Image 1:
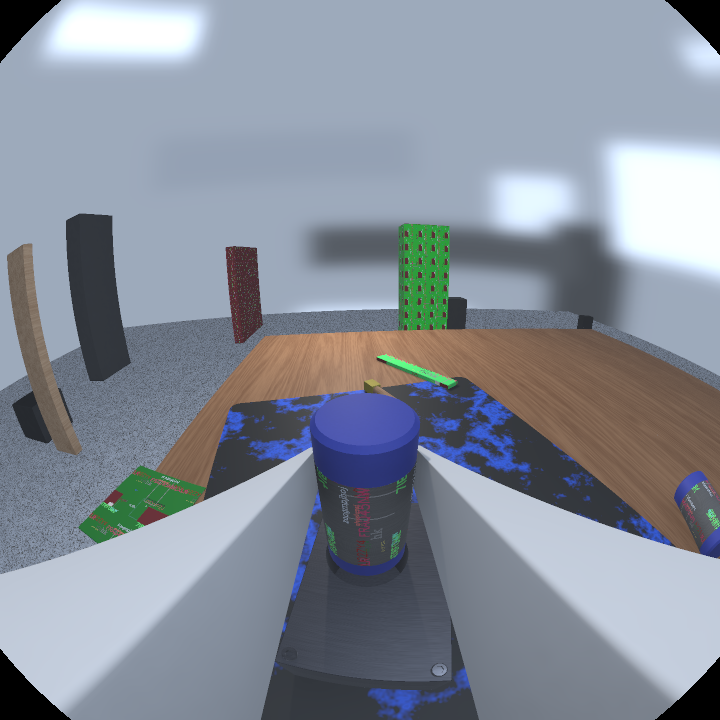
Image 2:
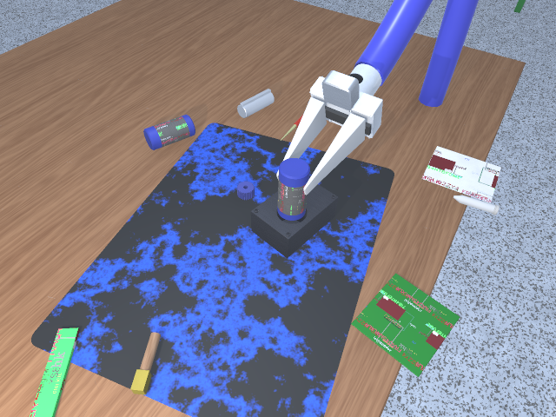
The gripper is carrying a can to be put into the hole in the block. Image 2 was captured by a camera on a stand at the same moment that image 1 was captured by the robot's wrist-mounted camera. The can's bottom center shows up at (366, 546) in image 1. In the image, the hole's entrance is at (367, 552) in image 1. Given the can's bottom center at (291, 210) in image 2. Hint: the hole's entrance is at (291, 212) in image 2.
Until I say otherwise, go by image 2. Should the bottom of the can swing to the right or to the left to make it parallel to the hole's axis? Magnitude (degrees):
0°

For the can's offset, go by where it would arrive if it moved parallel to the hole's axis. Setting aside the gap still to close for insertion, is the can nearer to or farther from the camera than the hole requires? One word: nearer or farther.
nearer

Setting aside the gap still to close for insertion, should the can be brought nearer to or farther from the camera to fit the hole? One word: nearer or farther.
farther
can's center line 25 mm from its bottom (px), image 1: (366, 517)
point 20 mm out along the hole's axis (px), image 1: (366, 531)
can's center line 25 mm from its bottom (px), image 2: (292, 198)
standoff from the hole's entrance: 0.004 m
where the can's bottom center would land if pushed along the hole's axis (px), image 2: (291, 212)
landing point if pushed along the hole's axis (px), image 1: (366, 549)

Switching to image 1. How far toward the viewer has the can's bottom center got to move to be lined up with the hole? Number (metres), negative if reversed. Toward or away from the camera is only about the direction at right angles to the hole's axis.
0.002

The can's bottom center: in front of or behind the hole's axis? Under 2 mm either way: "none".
none
